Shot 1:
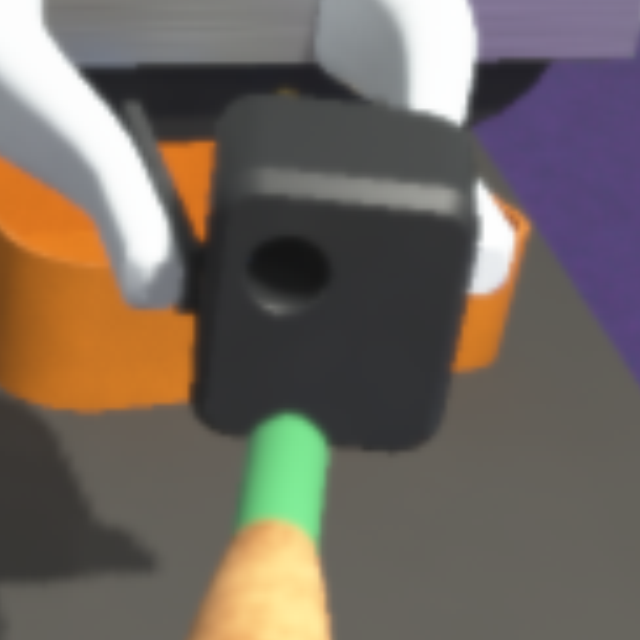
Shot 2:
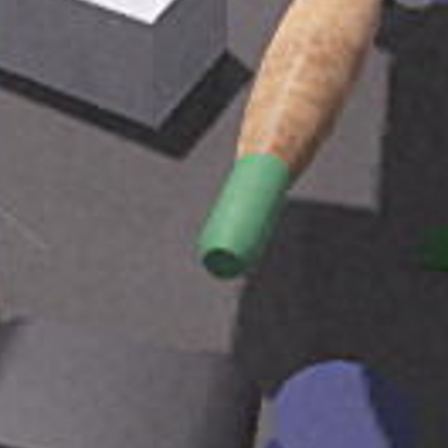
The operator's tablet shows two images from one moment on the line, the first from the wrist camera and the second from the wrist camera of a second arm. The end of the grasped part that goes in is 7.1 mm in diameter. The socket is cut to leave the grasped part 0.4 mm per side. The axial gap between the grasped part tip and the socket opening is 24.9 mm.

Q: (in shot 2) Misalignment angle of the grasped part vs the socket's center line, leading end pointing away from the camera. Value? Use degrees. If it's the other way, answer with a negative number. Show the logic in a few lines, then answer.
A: Leading end at [222, 264]
50 mm back along its center line: [323, 41]
If it were straight, that would be at [293, 45]
The difference has a component of 12.7 px nearer to the camera
At about 6.19 px/mm, that's 12.7 / 6.19 = 2.1 mm
Its back end leans asin(2.1 / 50) = 2° that way, so its leading end points further from the camera
=> 2

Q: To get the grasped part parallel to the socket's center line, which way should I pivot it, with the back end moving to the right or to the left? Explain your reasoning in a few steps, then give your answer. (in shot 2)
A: Leading end at [222, 264]
50 mm back along its center line: [323, 41]
If it were straight, that would be at [293, 45]
The difference has a component of 28.0 px to the right
At about 7.15 px/mm, that's 28.0 / 7.15 = 3.9 mm
Its back end leans asin(3.9 / 50) = 4° that way, so its leading end points to the left
=> Left

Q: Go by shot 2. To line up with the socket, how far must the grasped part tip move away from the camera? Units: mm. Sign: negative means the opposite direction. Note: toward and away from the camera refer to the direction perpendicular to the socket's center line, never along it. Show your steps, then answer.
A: Shot 2: leading end at [222, 264], socket at [175, 414]
Shot 1: leading end at [288, 437], socket at [287, 274]
Let g be the gap along the axis, d the offset away from shot 2's camera, and s the offset to the right in shot 2
s ≈ -0.1 mm
In shot 2 it looks 17.4 mm out along the axis: 0.74 g - 0.68 d = 17.4
In shot 1 it looks 14.2 mm out along the axis: 0.52 g + 0.85 d + 0.02 s = 14.2
Solving: g = 24.9 mm, d = 1.5 mm
=> -1.5
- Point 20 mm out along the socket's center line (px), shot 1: [287, 392]
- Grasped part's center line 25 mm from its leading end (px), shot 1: [263, 614]
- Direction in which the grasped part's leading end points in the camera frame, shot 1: [0.10, -0.60, 0.79]
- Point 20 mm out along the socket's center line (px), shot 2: [217, 283]
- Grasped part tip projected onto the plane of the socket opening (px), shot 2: [171, 423]
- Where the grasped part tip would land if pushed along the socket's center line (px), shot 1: [288, 287]

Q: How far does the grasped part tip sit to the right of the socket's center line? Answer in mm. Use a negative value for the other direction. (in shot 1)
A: 0.1
